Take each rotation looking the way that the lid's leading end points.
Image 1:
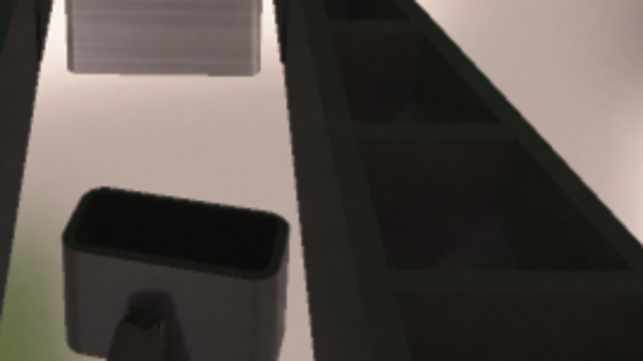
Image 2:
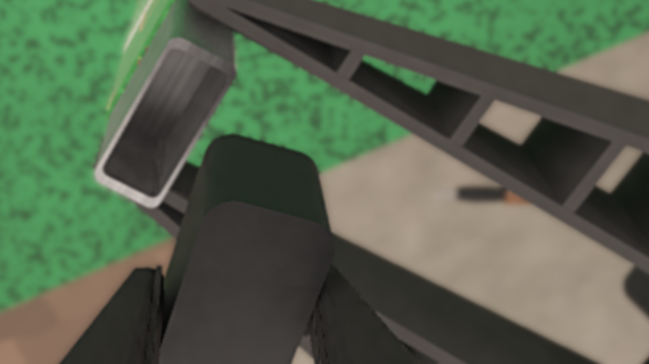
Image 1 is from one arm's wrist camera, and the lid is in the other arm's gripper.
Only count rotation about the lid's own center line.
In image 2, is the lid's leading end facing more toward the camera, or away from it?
away
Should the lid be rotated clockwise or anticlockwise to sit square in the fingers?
anticlockwise
